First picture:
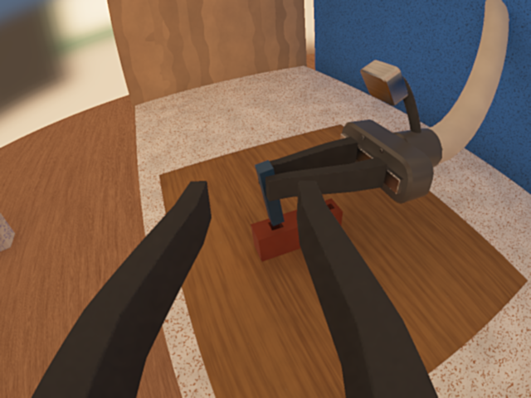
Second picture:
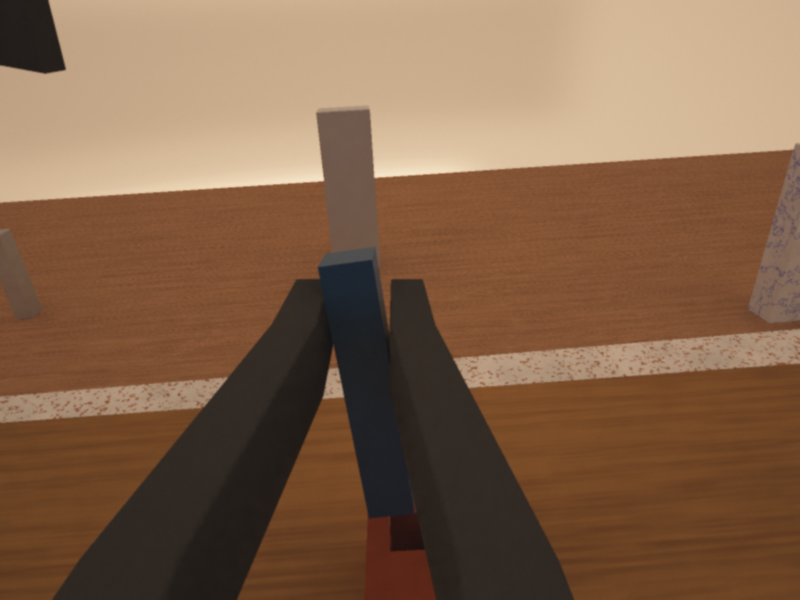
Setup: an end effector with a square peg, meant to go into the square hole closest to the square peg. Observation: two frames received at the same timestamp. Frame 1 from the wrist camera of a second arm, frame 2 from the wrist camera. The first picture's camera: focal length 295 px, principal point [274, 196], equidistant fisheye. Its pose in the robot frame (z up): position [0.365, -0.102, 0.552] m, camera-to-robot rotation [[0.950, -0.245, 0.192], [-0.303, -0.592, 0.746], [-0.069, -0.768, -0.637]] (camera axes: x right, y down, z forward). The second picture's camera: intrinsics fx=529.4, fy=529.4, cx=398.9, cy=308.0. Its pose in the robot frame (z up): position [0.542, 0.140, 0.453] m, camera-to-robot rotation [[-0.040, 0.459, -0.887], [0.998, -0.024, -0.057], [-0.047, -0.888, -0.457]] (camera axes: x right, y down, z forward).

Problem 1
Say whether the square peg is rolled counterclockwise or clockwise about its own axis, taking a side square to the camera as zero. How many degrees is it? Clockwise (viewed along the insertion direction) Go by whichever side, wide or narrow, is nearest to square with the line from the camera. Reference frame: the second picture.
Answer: clockwise, 9 deg

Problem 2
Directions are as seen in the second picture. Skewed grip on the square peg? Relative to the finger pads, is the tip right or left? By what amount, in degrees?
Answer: right, 8 deg

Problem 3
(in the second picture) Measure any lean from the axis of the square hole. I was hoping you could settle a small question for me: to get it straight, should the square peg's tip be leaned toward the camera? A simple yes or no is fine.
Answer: No

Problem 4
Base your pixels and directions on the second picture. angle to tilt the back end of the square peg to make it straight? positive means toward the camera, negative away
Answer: +7°

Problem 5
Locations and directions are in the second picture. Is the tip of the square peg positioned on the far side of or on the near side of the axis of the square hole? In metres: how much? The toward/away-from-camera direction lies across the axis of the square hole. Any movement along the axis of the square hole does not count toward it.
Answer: far side, 0.001 m

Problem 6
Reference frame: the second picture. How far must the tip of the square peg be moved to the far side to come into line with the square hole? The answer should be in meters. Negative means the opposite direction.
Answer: -0.001

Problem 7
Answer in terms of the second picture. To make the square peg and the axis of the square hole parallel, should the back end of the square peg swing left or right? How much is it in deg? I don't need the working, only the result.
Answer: right, 5 deg

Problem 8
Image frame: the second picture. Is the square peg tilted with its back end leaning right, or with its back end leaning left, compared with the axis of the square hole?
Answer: left
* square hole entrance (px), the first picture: [275, 224]
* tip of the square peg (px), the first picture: [276, 219]
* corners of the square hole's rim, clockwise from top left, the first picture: [267, 222], [279, 218], [283, 226], [272, 230]
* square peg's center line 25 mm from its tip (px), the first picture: [273, 204]
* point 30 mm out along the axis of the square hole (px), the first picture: [273, 205]
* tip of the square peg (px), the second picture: [392, 500]
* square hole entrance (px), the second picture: [412, 531]
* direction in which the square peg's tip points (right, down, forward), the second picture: [0.14, 0.93, 0.34]
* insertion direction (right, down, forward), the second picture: [0.05, 0.89, 0.46]
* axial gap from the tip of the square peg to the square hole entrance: 0.014 m
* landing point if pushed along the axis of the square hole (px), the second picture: [394, 530]
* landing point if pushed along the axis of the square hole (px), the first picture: [277, 228]
